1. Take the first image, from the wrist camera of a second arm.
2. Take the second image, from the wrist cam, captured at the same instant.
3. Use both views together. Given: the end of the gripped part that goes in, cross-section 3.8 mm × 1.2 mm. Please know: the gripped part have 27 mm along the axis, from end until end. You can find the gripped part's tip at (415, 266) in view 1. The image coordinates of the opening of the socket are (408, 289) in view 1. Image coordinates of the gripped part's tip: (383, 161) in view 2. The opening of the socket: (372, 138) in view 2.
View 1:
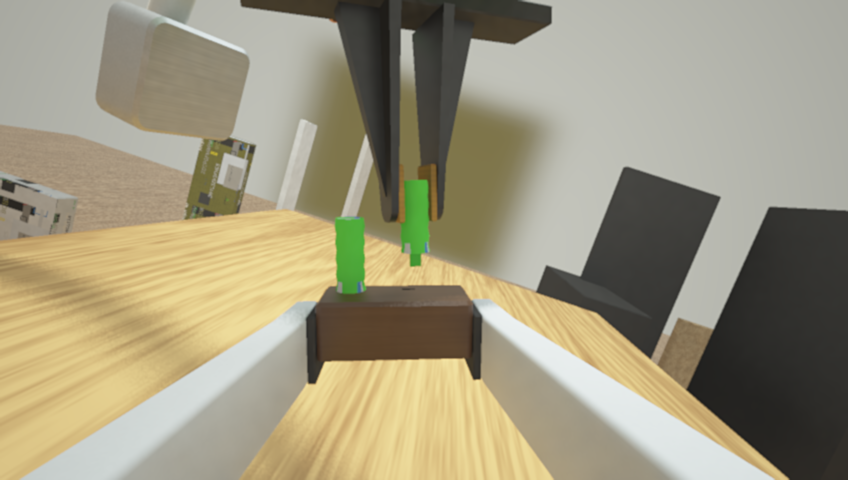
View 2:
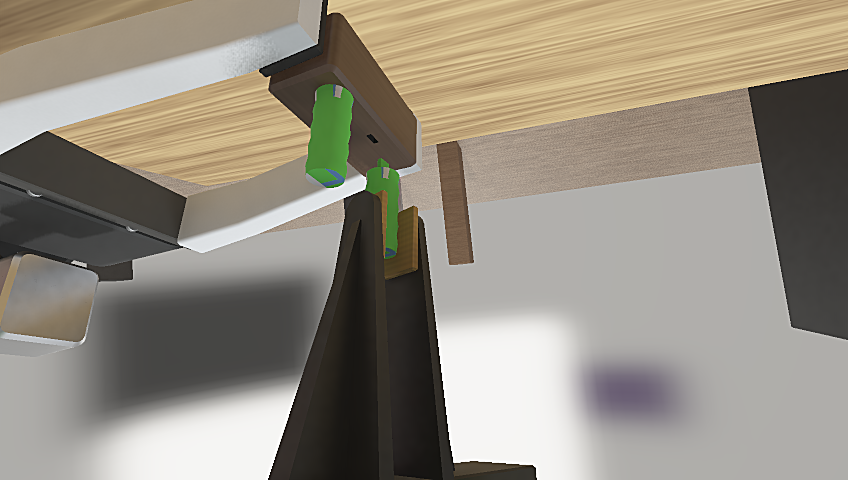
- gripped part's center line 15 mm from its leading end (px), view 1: (414, 219)
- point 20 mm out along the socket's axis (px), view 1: (408, 226)
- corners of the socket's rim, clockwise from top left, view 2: (365, 135), (371, 133), (378, 142), (373, 143)
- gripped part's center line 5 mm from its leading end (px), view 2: (382, 177)
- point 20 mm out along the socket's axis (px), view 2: (368, 202)
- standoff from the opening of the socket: 7 mm
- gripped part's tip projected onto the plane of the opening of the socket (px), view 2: (384, 141)
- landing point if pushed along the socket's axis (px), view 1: (415, 286)
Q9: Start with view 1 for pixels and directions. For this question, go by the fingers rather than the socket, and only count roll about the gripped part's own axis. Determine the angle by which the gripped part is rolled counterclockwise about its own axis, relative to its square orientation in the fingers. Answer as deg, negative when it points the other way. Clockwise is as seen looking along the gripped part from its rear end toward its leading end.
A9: -11
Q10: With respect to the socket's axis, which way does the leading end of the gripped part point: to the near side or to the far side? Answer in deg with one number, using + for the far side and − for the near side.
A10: -1
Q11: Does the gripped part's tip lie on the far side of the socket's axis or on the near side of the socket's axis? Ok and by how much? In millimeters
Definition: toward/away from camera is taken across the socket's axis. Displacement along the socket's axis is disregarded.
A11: far side, 3 mm
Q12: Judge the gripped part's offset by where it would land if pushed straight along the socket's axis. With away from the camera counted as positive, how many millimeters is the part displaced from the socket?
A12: 3 mm
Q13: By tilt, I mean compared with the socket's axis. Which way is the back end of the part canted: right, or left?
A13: It's canted left.
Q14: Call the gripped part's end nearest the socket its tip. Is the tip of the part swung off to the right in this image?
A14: Yes.
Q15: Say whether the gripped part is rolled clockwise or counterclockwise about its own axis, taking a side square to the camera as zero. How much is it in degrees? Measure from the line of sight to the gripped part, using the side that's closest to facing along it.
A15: Unclear from this view: somewhere between 5° clockwise and 36° counterclockwise. A closer look or another angle would help.
